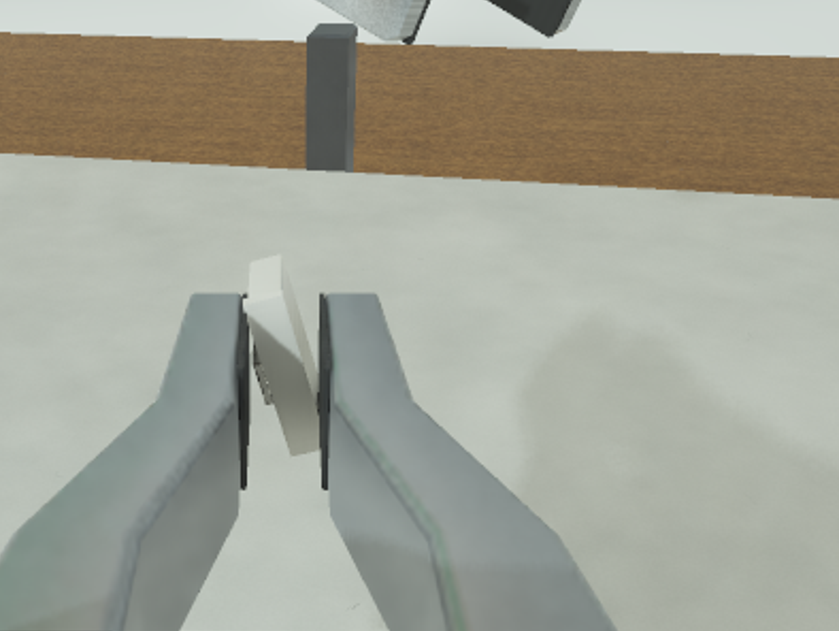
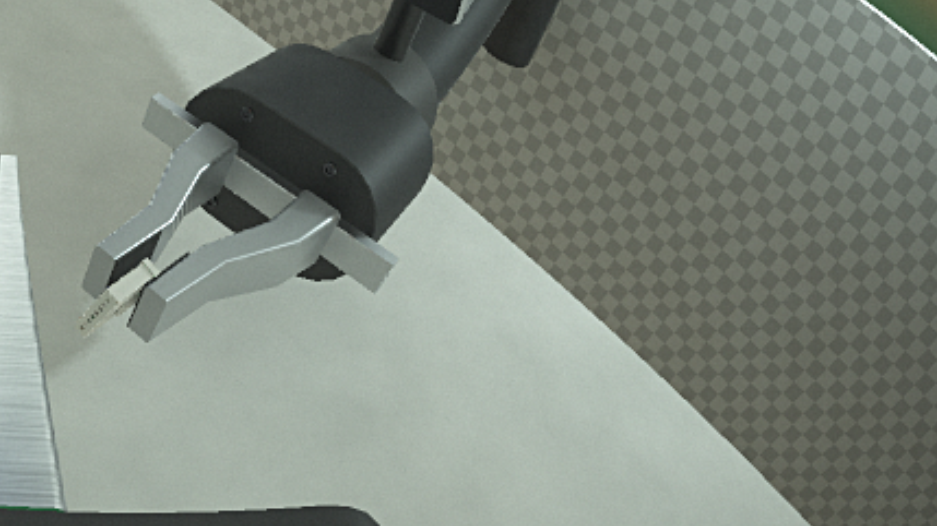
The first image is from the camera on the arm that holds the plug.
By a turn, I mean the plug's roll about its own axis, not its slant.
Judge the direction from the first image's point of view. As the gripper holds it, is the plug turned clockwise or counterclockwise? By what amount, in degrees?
Counterclockwise, 15°
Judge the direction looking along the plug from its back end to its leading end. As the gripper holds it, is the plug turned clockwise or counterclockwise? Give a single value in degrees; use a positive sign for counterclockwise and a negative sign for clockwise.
+15
